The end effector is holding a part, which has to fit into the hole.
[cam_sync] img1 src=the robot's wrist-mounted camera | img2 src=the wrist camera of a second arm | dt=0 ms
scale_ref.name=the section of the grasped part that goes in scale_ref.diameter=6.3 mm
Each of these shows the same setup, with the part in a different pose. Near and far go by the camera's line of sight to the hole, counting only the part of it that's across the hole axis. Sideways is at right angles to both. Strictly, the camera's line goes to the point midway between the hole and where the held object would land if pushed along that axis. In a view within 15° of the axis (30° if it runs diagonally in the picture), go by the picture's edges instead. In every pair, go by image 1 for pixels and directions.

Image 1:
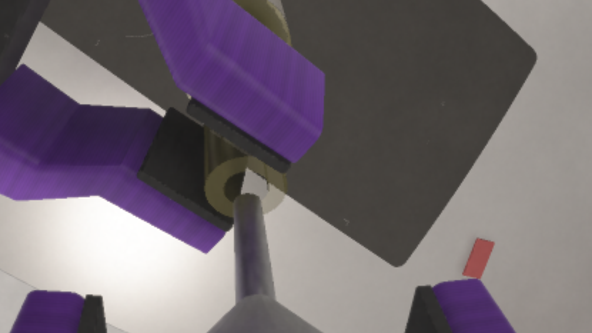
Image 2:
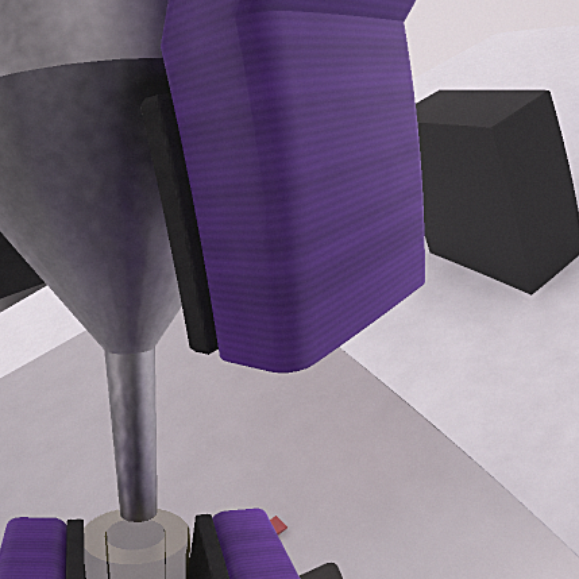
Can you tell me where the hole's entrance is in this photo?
(246, 189)
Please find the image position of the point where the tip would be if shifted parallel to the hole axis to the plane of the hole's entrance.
(246, 192)
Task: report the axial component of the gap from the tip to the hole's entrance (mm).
3 mm

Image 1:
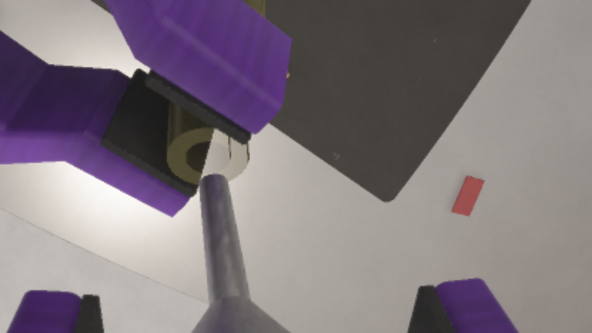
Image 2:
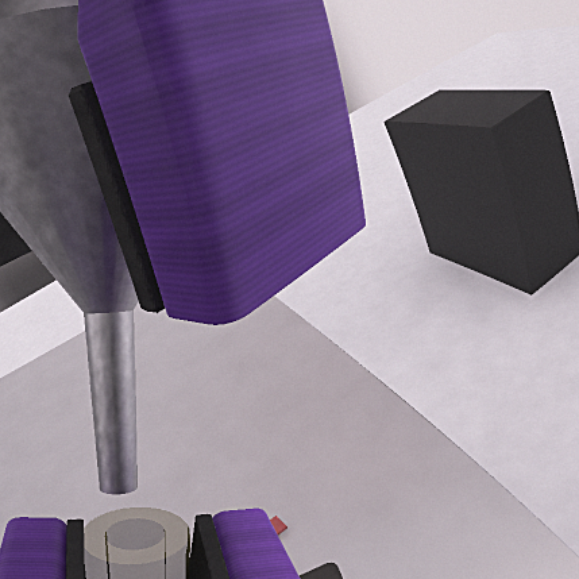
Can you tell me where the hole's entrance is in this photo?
(208, 158)
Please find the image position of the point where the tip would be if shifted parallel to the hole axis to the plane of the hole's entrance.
(212, 151)
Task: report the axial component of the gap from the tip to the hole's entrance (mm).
8 mm

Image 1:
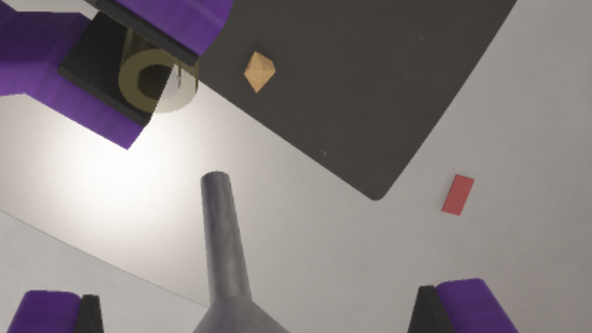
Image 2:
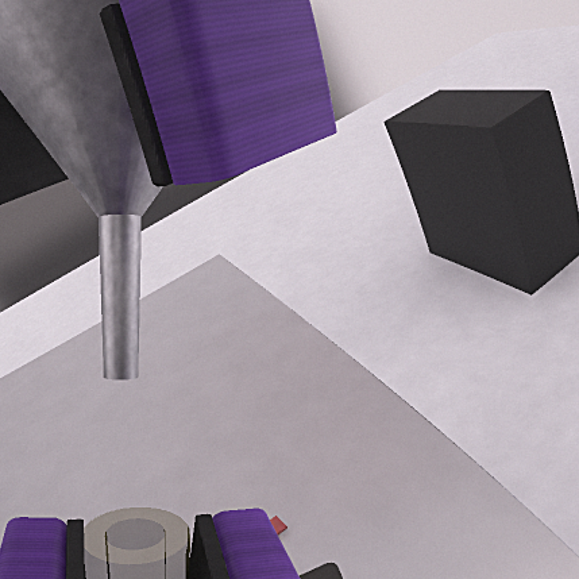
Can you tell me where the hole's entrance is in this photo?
(158, 82)
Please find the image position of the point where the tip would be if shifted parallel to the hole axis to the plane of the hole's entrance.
(213, 108)
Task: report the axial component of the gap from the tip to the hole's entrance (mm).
19 mm

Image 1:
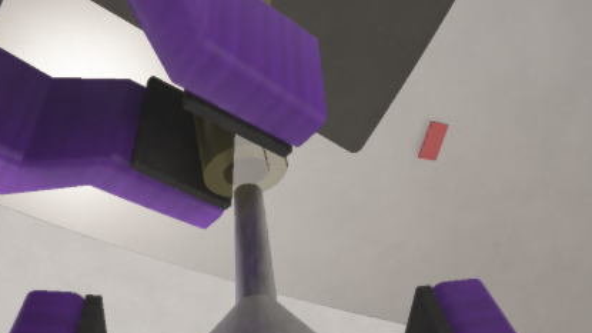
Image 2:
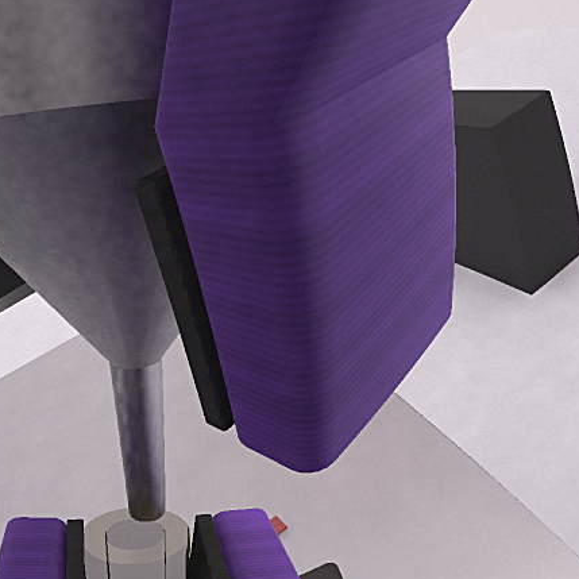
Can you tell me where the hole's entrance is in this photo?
(246, 172)
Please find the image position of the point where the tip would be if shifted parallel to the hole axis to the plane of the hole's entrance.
(245, 179)
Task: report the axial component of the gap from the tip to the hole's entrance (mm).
3 mm

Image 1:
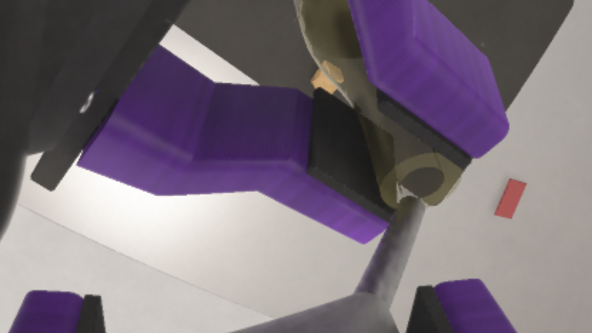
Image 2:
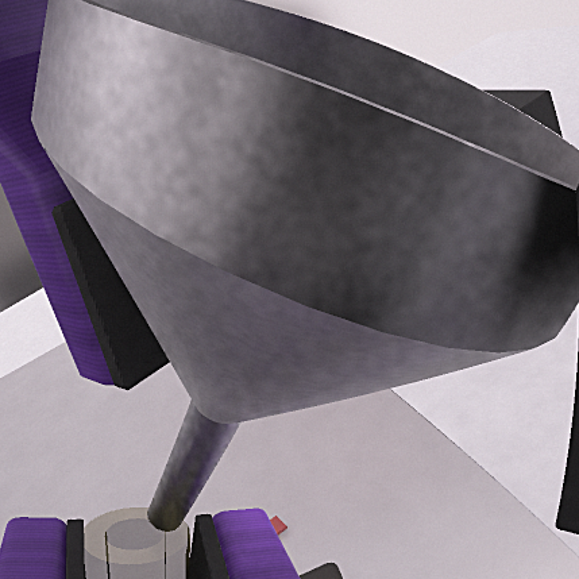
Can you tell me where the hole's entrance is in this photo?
(421, 183)
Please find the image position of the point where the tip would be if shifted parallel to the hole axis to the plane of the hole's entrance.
(410, 199)
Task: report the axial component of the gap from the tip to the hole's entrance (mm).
2 mm

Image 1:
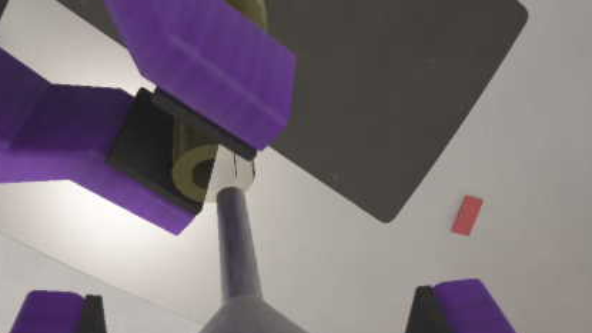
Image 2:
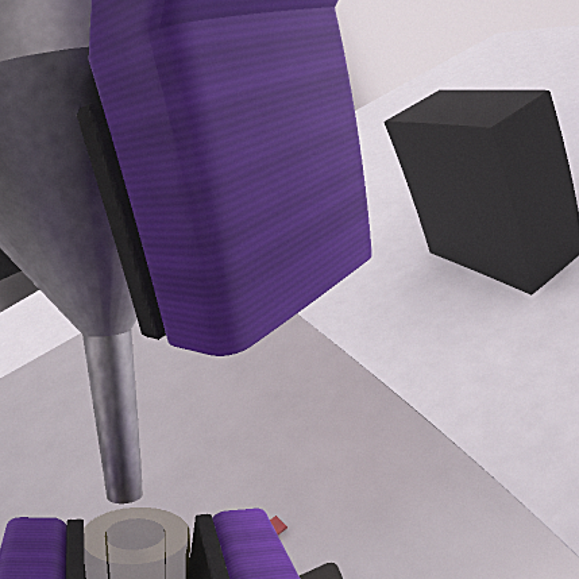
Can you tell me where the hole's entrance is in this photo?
(213, 175)
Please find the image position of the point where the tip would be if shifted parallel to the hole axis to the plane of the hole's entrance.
(229, 177)
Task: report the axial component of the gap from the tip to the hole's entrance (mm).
5 mm
